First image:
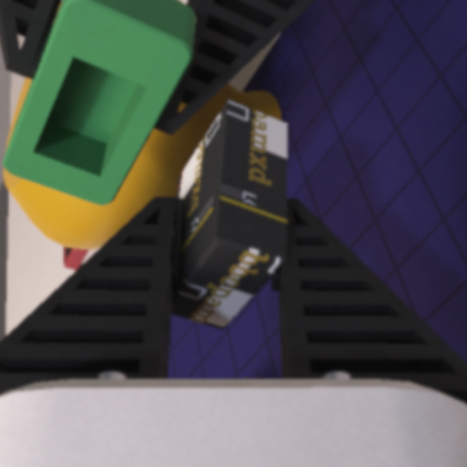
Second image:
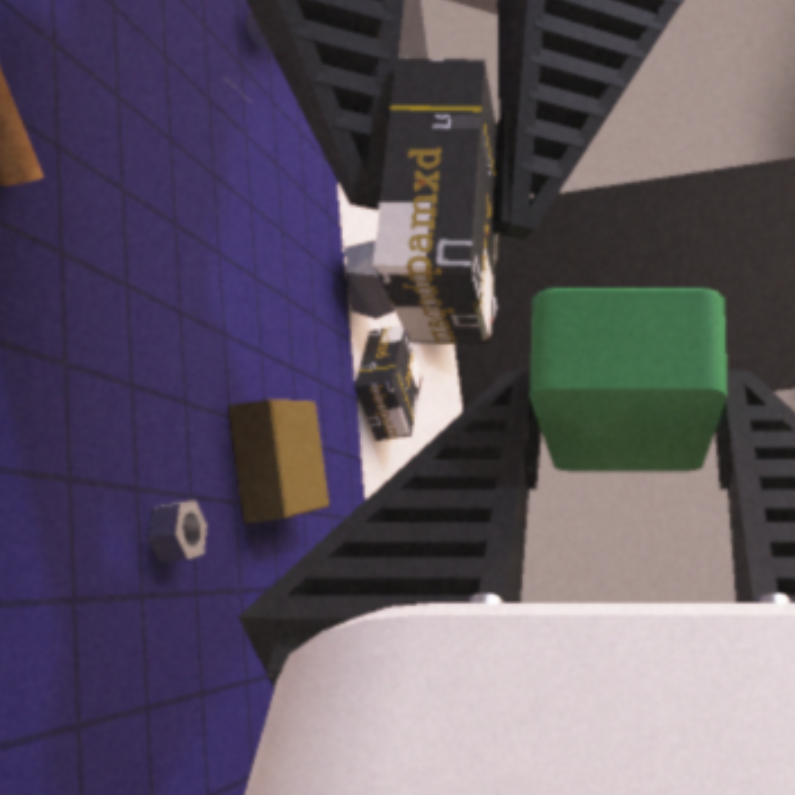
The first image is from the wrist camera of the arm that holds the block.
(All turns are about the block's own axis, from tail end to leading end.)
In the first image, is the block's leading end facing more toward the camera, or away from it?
away

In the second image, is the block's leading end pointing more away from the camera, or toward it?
toward

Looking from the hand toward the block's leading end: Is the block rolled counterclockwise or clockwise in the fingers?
clockwise

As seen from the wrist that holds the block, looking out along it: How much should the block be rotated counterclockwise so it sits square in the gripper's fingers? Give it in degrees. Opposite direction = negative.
25

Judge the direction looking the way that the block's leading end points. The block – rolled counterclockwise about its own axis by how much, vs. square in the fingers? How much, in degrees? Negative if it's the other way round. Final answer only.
-25

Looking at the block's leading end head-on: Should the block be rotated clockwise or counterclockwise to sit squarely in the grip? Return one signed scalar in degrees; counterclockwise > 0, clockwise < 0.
-25
